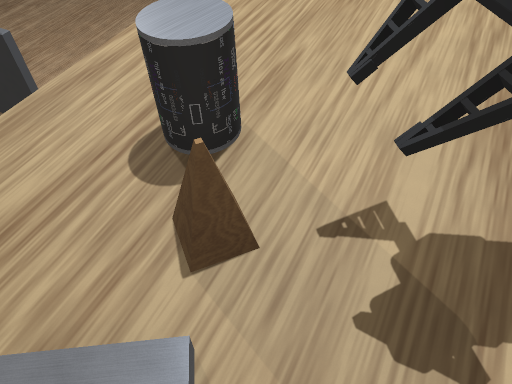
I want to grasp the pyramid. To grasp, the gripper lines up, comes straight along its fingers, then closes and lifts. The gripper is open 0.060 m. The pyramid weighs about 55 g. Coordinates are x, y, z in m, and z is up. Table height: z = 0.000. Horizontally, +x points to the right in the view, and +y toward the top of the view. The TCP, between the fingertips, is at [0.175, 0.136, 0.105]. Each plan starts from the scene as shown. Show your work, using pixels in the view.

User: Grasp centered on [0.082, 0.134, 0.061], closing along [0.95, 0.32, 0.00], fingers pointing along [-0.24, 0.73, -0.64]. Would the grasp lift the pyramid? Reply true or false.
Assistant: Open fingertips: [173, 183] and [262, 160]
Their height above the table: 0.061 m
Way in: clear.
The fingers overlap it by 0.015 m from their tips.
Width at the pads: 0.021 m
Once gripped, the pads press on it about 15° from head-on.
Weight: about 55 g
Center of mass: [210, 211]
The pads can hold that.
Answer: true

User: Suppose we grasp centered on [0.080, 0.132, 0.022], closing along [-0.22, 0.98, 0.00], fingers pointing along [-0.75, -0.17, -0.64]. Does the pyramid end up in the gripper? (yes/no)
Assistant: Open fingertips: [215, 181] and [229, 244]
Their height above the table: 0.022 m
Way in: clear.
The fingers overlap it by 0.018 m from their tips.
Width at the pads: 0.042 m
Once gripped, the pads press on it about 15° from head-on.
Weight: about 55 g
Center of mass: [210, 211]
The pads can hold that.
Answer: yes

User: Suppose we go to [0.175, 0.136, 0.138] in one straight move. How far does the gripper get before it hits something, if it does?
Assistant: Path of the gripper's tip: [373, 110] to [384, 59]
Height above the table: 0.105 m to 0.138 m
Nothing is in the way.
Answer: All the way

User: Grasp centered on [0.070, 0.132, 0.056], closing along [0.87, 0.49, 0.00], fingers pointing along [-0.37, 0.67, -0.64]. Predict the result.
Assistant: Open fingertips: [158, 196] and [241, 162]
Their height above the table: 0.056 m
Way in: clear.
The fingers overlap it by 0.019 m from their tips.
Width at the pads: 0.024 m
Once gripped, the pads press on it about 15° from head-on.
Weight: about 55 g
Center of mass: [210, 211]
The pads can hold that.
Answer: It's held firmly, and lifts cleanly.

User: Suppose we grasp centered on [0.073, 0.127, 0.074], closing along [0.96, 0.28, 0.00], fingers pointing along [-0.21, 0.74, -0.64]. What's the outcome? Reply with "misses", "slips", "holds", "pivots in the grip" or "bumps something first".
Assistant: Open fingertips: [154, 174] and [249, 153]
Their height above the table: 0.074 m
Way in: clear.
The fingers overlap it by 0.007 m from their tips.
Width at the pads: 0.014 m
Once gripped, the pads press on it about 15° from head-on.
Weight: about 55 g
Center of mass: [210, 211]
The pads can hold that.
Answer: holds

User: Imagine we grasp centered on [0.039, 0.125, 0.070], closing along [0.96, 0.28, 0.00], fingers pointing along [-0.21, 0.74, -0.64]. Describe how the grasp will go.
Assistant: Open fingertips: [99, 183] and [196, 162]
Their height above the table: 0.070 m
Way in: a finger hits the pyramid at [196, 156].
Answer: A finger hits the pyramid on the way in.
